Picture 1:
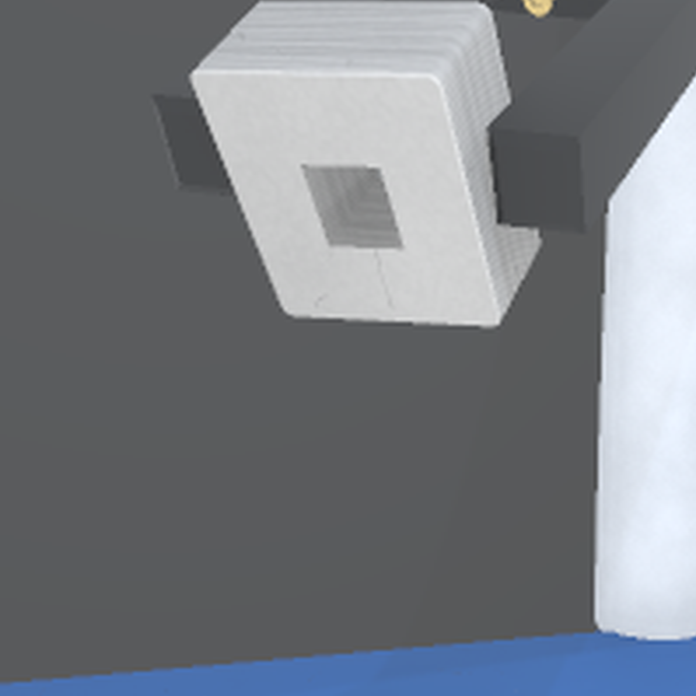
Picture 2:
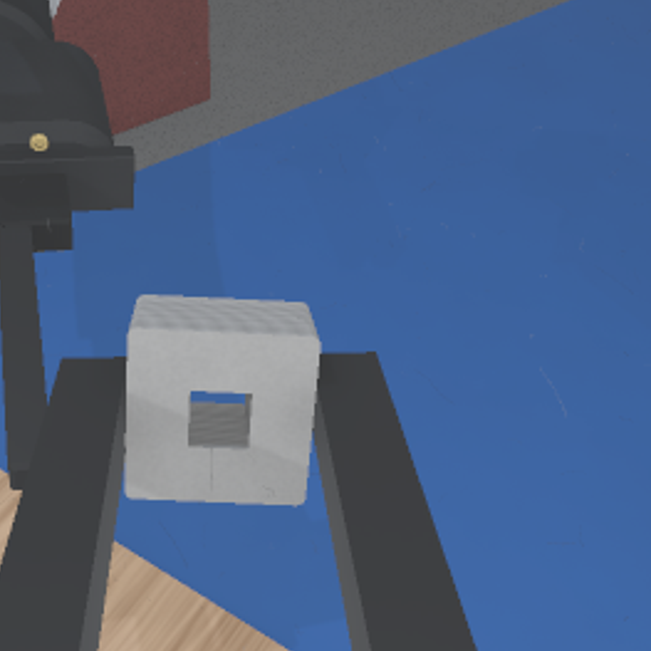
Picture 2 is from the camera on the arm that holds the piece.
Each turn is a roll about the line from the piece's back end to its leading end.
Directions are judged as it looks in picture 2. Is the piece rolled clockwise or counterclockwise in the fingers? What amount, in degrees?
Clockwise, 4°
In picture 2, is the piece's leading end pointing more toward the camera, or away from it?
Away
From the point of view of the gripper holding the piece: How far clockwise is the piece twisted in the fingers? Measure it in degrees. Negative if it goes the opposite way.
+4
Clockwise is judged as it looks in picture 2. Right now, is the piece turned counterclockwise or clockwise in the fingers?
Clockwise
